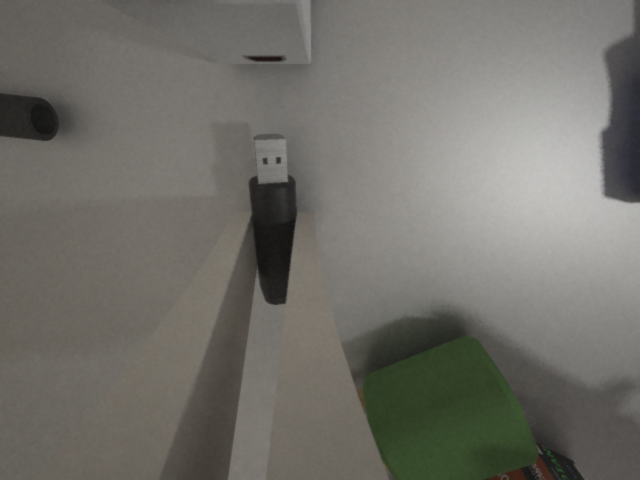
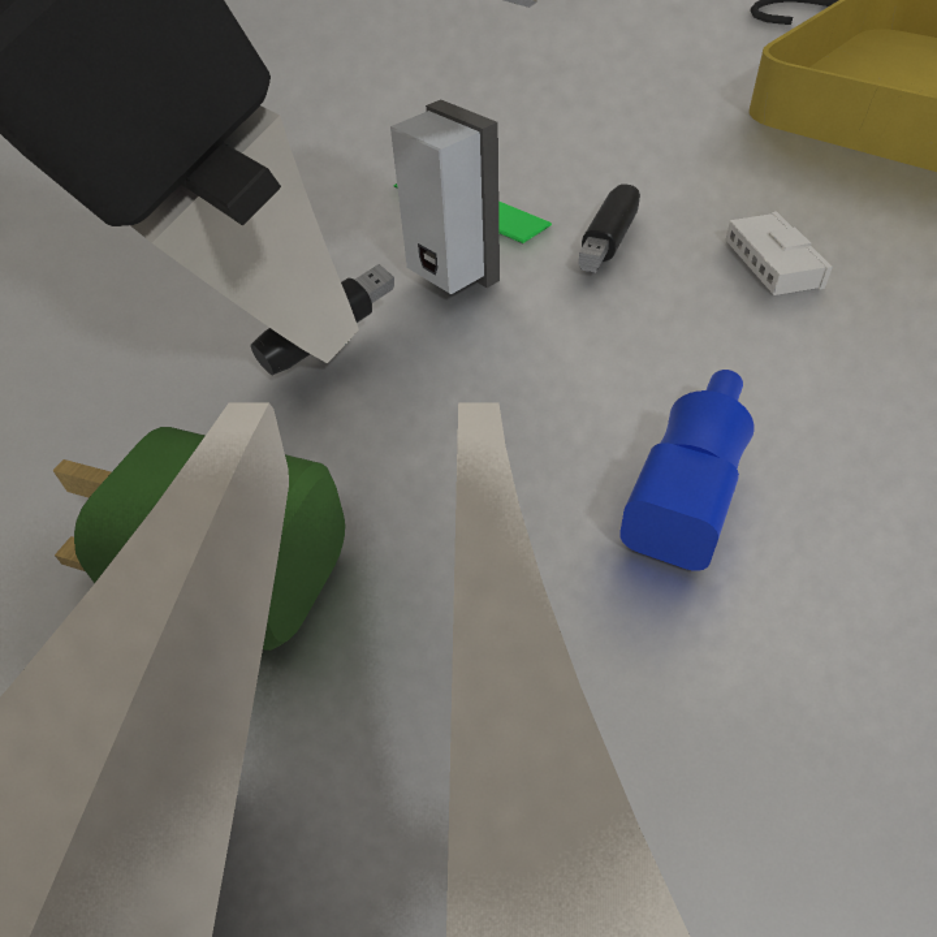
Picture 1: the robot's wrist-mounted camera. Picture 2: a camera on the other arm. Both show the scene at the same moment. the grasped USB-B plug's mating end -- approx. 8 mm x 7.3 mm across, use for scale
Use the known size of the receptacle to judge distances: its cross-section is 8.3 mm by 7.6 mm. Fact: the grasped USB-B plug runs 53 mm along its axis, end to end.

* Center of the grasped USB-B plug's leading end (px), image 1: [268, 136]
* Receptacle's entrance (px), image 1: [266, 58]
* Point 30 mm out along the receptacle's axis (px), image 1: [272, 178]
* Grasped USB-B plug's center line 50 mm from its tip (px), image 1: [279, 287]
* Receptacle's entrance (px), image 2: [428, 260]
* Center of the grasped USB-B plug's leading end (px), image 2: [387, 277]
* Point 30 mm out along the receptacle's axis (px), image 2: [361, 295]
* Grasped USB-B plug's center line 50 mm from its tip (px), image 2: [269, 355]
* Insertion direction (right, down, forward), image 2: [0.73, -0.52, 0.44]
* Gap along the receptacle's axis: 18.3 mm
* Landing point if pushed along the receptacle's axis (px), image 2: [427, 256]
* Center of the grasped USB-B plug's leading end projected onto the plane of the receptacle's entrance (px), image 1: [264, 57]
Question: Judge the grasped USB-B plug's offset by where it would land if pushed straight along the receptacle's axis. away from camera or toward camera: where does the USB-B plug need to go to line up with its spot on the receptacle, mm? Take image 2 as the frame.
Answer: away from camera, 0.6 mm
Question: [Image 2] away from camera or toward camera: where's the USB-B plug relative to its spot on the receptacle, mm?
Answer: toward camera, 0.6 mm
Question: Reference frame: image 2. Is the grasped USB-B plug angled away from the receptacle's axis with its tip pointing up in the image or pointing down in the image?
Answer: Up
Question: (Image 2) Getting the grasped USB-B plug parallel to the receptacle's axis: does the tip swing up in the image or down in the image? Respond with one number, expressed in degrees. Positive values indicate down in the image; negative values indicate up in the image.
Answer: 5
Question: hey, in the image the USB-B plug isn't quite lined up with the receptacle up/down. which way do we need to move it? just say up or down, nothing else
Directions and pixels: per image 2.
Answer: down
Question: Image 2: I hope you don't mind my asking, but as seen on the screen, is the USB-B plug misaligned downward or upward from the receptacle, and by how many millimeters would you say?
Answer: Upward, 1.2 mm
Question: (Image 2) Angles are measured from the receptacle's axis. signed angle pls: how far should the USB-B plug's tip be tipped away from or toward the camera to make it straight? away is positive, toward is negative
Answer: +4°
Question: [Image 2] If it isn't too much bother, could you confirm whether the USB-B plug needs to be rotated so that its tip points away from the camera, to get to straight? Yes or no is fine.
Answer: Yes
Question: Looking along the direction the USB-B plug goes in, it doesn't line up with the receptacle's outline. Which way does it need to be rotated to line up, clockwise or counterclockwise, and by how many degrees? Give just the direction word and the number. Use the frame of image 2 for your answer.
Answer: counterclockwise 14
